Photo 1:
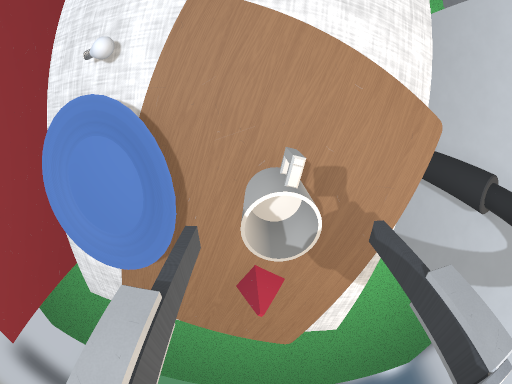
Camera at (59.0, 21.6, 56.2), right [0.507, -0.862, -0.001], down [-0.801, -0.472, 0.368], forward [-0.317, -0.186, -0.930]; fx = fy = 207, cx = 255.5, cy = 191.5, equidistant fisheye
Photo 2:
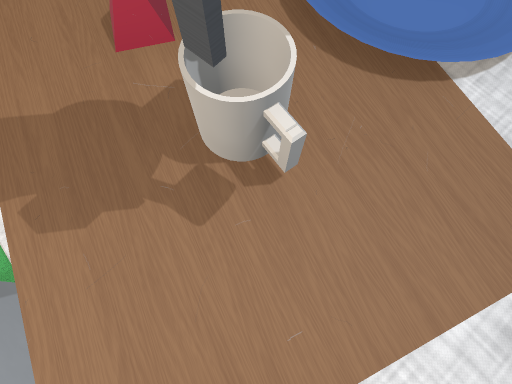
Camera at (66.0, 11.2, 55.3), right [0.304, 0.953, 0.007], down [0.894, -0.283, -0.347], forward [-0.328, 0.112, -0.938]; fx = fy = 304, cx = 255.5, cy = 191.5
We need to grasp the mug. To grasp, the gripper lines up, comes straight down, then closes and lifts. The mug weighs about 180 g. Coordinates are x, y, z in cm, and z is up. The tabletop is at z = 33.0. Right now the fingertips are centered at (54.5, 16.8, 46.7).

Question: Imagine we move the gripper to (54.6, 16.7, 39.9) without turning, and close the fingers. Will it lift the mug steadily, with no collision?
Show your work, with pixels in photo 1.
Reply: Open fingertips: (220, 191) and (335, 189)
Their height above the table: 6.9 cm
Way in: clear.
The fingers overlap it by 0.8 cm from their tips.
They meet a corner or a slope.
That's too steep for friction to hold.
Answer: No.

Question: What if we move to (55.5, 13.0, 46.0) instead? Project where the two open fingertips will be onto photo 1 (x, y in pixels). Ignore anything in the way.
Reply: (266, 245) and (403, 234)

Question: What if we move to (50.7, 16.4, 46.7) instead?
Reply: (183, 277) and (335, 275)
